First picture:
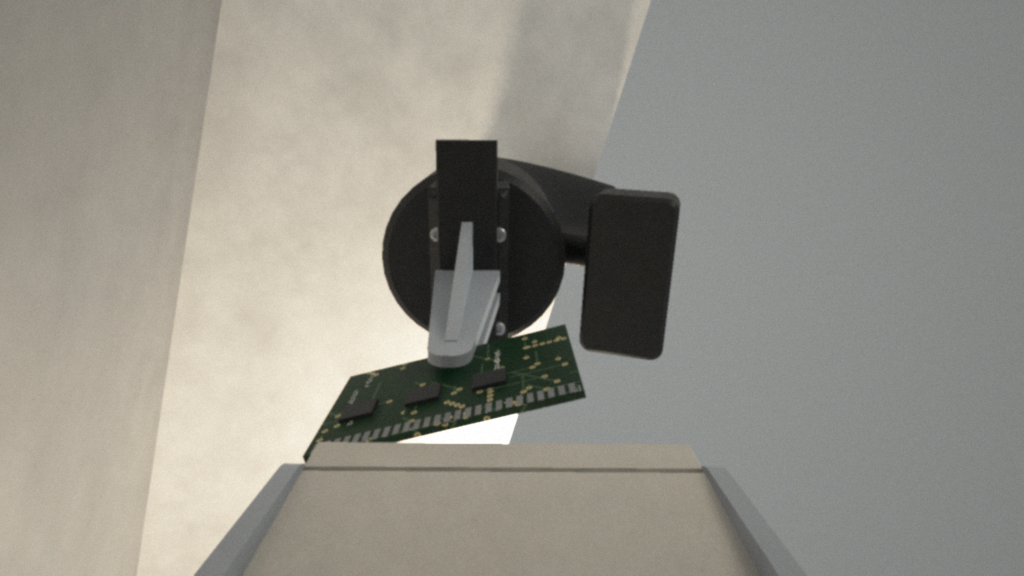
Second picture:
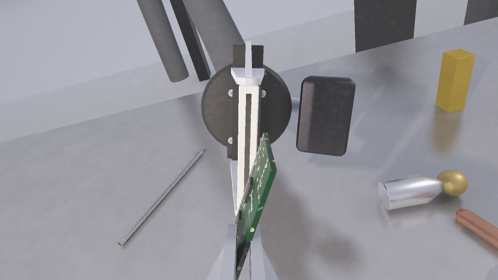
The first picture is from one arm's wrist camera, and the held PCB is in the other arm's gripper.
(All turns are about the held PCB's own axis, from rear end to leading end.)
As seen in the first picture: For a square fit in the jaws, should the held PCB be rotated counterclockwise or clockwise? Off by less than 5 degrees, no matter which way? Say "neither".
clockwise
